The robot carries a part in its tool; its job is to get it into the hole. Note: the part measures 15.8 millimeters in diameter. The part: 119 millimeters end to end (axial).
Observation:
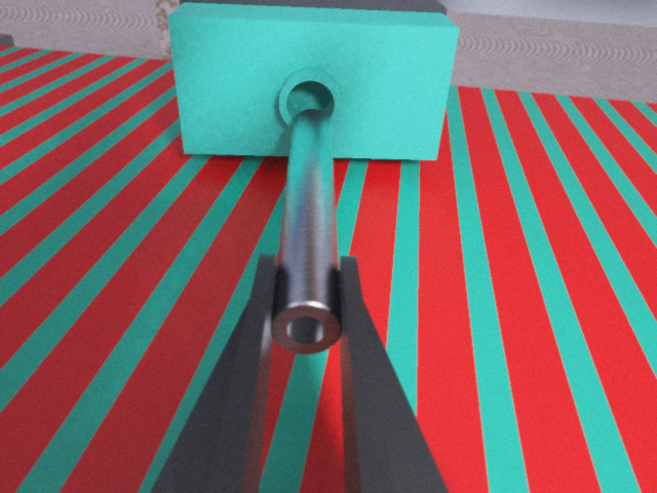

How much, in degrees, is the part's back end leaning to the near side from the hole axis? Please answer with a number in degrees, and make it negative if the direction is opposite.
0
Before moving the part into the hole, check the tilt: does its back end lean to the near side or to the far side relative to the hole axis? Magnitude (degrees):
0°
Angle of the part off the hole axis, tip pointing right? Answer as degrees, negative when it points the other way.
1
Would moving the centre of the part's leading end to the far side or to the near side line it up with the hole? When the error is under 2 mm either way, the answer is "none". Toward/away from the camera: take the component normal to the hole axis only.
Near side
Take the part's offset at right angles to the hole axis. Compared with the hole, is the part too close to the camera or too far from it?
Too far
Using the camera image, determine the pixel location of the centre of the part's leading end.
(311, 127)
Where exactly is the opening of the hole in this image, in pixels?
(310, 104)
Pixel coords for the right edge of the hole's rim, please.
(334, 104)
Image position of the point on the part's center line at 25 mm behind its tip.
(311, 153)
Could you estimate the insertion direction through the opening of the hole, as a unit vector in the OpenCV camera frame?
[-0.03, -0.56, 0.83]
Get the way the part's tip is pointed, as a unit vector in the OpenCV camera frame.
[-0.02, -0.56, 0.83]
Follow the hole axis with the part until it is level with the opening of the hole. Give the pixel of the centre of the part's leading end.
(311, 122)
